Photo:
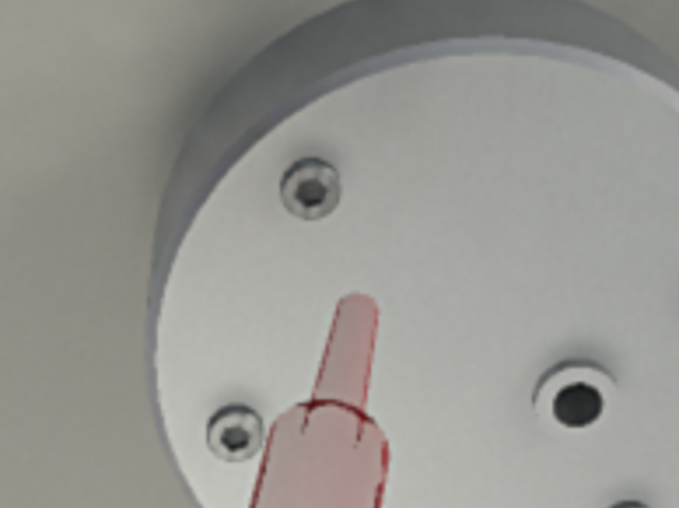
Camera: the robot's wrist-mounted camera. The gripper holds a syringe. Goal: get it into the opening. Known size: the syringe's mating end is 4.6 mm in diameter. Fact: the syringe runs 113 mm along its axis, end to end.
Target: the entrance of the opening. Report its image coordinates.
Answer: (577, 405)

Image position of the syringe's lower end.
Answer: (357, 311)

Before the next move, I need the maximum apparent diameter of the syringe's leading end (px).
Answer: 43

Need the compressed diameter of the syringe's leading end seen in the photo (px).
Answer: 37

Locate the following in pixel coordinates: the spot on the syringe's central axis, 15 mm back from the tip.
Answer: (337, 406)

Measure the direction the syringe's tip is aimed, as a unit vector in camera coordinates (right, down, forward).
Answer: [0.16, -0.50, 0.85]

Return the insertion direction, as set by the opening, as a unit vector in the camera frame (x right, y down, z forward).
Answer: [0.00, -0.41, 0.91]

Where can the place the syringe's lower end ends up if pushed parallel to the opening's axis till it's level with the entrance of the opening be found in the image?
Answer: (348, 246)

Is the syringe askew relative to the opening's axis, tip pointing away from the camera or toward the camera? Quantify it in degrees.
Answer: 3° toward

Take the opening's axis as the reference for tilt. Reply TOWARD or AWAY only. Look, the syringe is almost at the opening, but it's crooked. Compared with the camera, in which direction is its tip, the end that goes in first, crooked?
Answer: TOWARD

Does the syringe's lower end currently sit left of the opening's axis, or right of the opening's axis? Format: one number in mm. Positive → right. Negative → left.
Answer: -16.8

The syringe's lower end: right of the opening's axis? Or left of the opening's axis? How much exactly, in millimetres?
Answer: 16.8 mm left

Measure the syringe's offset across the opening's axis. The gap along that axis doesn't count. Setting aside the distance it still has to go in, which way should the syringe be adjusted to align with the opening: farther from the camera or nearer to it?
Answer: Farther

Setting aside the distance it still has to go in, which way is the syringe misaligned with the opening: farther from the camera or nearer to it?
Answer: Nearer

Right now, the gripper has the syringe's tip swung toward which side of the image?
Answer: Right

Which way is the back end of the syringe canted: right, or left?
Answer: It's canted left.
